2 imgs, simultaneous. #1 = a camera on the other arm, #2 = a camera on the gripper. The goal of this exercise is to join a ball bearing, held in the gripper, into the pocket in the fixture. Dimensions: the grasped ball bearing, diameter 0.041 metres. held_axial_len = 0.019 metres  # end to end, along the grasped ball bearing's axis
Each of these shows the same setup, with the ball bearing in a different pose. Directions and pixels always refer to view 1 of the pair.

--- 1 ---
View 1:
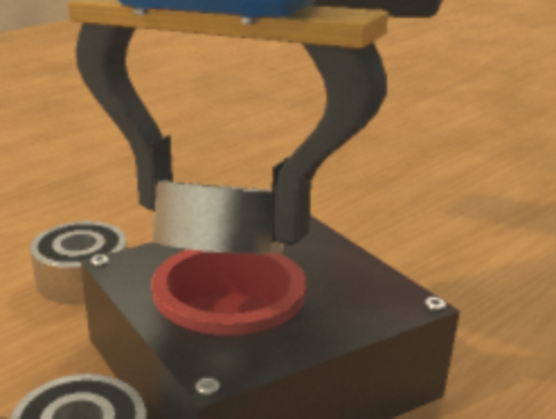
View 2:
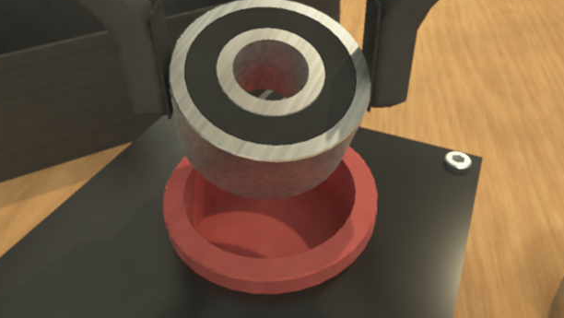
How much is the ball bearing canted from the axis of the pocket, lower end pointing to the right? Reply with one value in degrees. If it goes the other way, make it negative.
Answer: -5.2
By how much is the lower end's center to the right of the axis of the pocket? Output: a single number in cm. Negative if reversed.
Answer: -0.3
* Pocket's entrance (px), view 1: (228, 279)
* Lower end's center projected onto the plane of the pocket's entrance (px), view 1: (218, 288)

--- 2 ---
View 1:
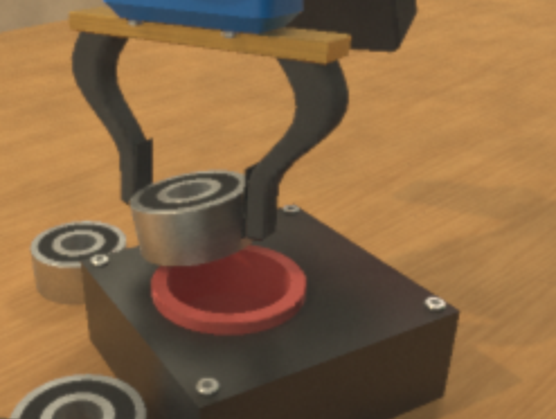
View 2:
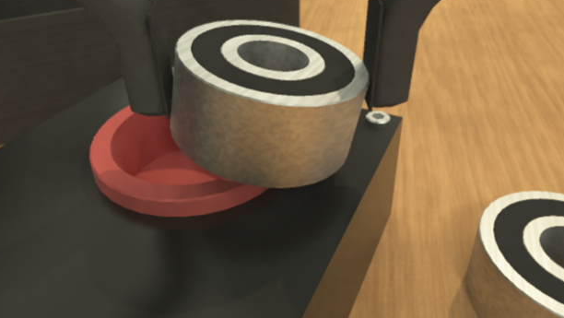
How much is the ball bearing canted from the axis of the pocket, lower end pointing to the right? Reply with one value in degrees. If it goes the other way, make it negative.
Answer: 9.0
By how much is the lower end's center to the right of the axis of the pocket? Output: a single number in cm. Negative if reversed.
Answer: -1.0
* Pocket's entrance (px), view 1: (228, 279)
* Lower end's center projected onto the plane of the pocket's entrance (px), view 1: (198, 255)

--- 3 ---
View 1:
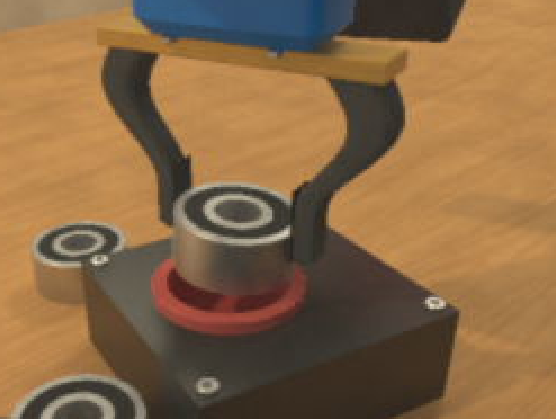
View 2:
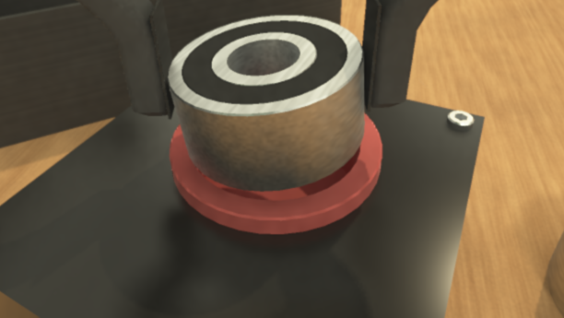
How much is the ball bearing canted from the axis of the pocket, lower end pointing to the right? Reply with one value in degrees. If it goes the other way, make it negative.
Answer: -4.7
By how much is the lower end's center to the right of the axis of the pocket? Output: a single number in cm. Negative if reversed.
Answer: 0.2
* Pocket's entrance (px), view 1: (228, 279)
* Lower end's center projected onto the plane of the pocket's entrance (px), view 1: (233, 275)

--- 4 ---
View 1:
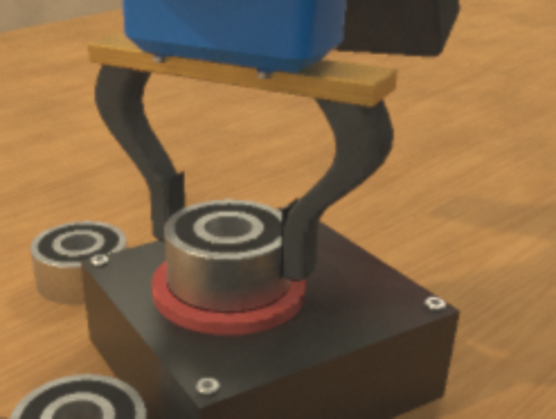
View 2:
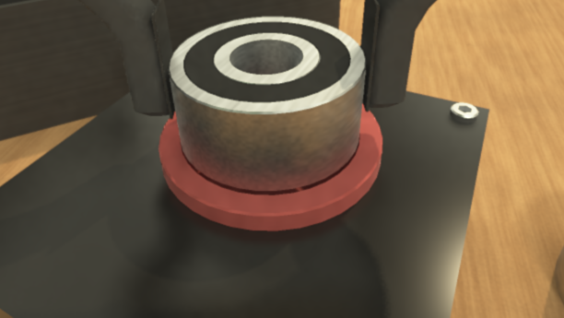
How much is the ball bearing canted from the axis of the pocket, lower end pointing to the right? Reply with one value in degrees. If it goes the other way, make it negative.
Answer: 0.0
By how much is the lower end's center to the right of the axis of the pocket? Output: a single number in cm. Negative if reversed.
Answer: 0.0
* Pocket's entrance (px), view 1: (228, 279)
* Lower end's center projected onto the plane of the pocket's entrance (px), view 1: (228, 279)
